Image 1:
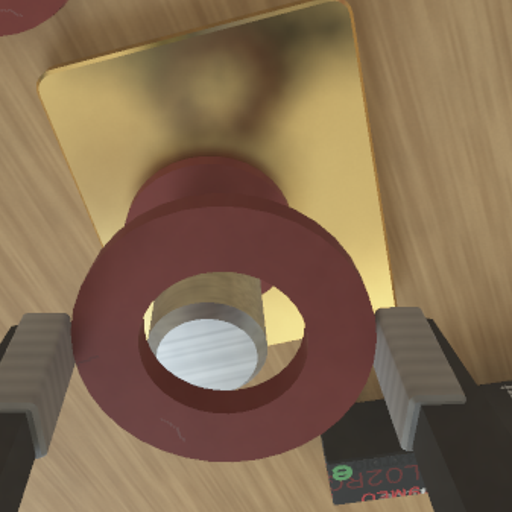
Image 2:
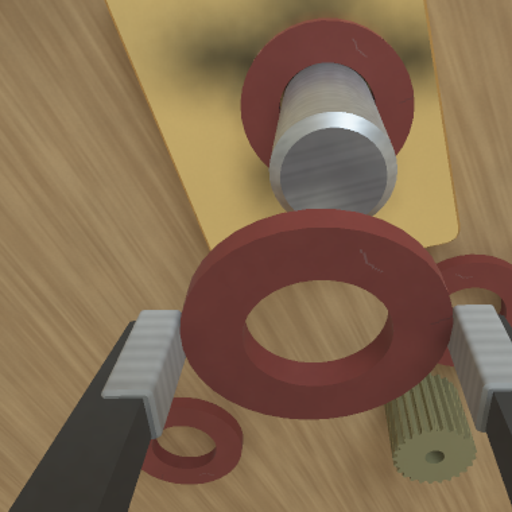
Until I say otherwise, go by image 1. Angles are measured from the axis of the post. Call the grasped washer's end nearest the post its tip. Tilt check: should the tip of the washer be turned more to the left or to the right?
left

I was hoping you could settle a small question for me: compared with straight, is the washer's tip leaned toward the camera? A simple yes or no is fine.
No

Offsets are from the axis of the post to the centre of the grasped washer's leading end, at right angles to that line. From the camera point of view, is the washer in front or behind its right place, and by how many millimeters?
In front, 18.5 mm

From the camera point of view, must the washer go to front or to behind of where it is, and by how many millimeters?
To behind, 18.5 mm

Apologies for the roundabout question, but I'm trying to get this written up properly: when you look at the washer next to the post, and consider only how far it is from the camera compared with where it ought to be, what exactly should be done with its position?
Move it farther from the camera

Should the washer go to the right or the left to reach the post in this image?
The left

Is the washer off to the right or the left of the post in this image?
The right

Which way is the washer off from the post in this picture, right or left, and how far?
Right, 2.7 mm
